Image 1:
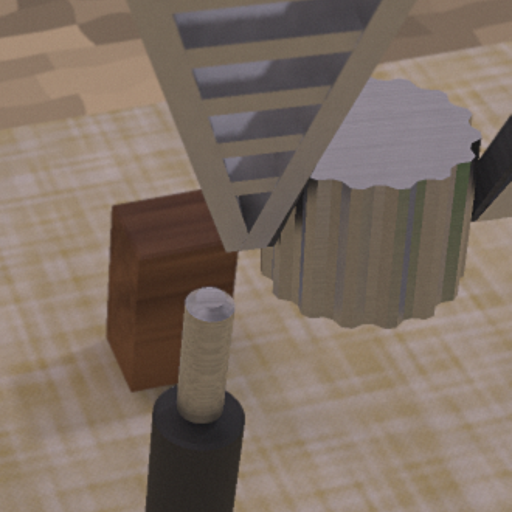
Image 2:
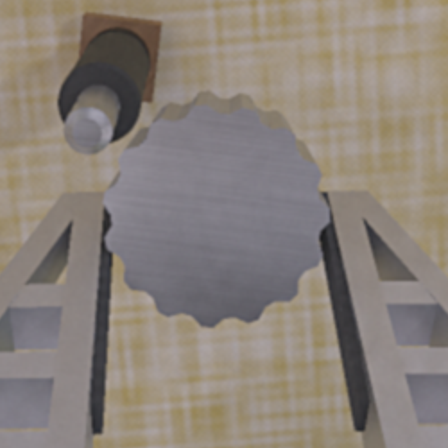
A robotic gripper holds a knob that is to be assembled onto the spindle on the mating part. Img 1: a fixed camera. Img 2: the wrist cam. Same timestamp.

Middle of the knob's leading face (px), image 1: x=360, y=265
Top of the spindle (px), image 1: x=210, y=297
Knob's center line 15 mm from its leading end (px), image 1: x=368, y=168
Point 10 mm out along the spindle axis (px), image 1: x=216, y=240
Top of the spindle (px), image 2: x=87, y=133
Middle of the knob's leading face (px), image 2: x=217, y=187
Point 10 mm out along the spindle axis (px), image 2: x=80, y=148
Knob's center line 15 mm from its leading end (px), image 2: x=216, y=208
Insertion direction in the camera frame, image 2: [-0.02, -0.25, 0.97]
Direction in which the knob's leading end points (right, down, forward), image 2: [0.03, -0.17, 0.99]
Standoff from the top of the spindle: 7.6 mm
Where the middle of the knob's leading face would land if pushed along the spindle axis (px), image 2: x=215, y=173
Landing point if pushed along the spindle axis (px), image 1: x=352, y=309
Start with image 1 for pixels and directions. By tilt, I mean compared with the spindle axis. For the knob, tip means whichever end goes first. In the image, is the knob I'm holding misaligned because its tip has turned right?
Yes
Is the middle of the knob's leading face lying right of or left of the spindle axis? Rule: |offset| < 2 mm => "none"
Right
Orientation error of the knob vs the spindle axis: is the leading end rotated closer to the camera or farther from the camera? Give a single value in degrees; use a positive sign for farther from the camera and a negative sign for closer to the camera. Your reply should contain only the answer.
-3
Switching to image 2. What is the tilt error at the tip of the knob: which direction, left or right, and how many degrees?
Right, 3°
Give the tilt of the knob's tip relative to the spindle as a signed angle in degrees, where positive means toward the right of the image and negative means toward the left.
+3°
